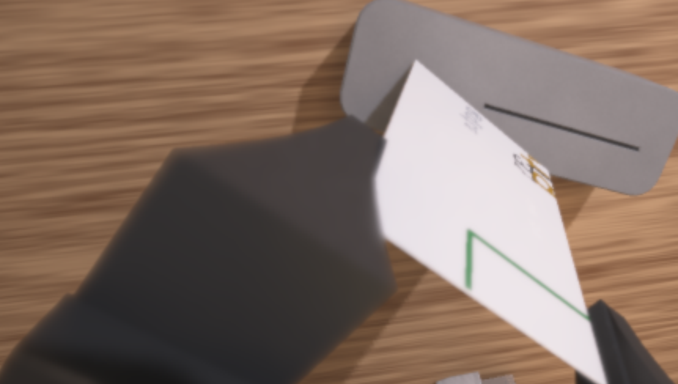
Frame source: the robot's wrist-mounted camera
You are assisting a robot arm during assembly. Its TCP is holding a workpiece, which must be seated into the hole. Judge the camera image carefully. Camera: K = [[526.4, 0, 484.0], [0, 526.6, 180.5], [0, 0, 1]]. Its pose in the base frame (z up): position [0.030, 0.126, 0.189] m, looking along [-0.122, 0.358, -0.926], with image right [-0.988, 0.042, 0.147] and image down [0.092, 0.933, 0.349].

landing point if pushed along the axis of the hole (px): [483, 117]
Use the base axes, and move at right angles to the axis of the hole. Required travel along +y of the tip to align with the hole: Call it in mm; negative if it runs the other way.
5.8
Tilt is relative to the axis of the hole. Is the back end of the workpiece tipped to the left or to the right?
left
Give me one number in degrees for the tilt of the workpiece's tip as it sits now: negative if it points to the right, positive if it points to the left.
-7.6°
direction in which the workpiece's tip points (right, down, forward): [-0.01, -0.46, 0.89]
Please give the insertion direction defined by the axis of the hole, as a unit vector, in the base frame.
[0.00, 0.00, -1.00]
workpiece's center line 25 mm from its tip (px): [485, 152]
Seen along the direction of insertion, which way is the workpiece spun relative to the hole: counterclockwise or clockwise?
It's spun clockwise.
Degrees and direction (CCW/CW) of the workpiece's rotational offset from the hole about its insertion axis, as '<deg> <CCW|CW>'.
23.7 CW
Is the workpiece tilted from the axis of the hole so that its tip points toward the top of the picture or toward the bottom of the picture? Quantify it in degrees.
6.7° up
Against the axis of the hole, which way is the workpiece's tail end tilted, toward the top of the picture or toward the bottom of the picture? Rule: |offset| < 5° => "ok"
down
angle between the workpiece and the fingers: 2.8°
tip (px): [484, 119]
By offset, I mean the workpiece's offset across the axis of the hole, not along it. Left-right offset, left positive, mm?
26.1 mm
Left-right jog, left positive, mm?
-26.1 mm
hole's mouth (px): [564, 129]
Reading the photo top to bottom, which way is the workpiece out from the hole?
Toward the top
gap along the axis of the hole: 1.9 mm
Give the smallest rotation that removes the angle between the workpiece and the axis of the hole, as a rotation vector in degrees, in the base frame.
[6, -8, 0]
